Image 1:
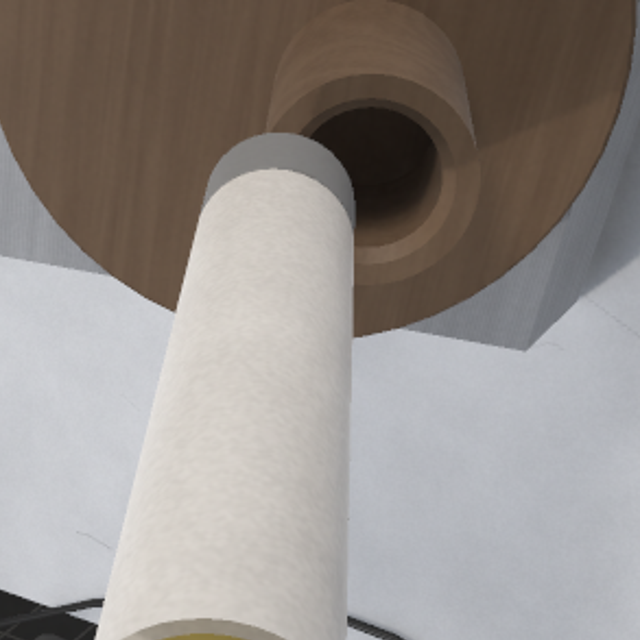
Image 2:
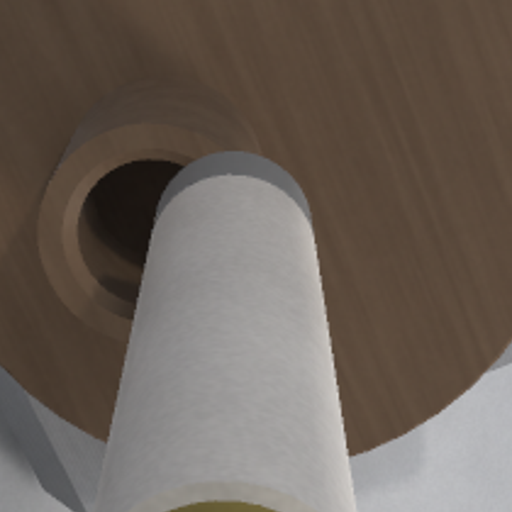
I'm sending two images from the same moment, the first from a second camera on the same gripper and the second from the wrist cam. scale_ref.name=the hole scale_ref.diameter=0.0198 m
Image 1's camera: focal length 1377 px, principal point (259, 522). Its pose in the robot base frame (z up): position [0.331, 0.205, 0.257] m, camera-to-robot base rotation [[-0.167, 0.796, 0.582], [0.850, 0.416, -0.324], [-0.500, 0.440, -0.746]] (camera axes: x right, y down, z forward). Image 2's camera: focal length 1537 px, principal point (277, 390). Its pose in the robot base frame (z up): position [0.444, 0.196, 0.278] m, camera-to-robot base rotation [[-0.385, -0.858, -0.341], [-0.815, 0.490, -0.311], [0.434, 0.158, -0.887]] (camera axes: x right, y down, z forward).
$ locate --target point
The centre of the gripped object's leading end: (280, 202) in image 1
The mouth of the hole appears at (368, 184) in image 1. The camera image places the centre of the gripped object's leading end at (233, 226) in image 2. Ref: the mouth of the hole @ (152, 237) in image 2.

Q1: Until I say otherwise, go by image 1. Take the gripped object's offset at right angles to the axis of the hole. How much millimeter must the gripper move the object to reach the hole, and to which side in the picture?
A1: 11.3 mm to the right

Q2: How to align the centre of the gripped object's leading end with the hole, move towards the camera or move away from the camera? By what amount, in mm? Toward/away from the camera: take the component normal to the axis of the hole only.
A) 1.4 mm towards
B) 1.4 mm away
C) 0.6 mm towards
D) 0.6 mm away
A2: B

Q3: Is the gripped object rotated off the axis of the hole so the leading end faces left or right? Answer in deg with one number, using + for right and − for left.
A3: 0
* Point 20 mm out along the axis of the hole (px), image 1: (368, 246)
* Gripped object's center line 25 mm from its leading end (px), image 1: (268, 289)
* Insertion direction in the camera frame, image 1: [0.06, -0.58, 0.81]
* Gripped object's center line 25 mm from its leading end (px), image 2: (231, 288)
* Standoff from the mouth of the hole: 11.3 mm
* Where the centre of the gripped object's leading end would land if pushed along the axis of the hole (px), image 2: (234, 203)
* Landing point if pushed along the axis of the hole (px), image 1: (284, 169)
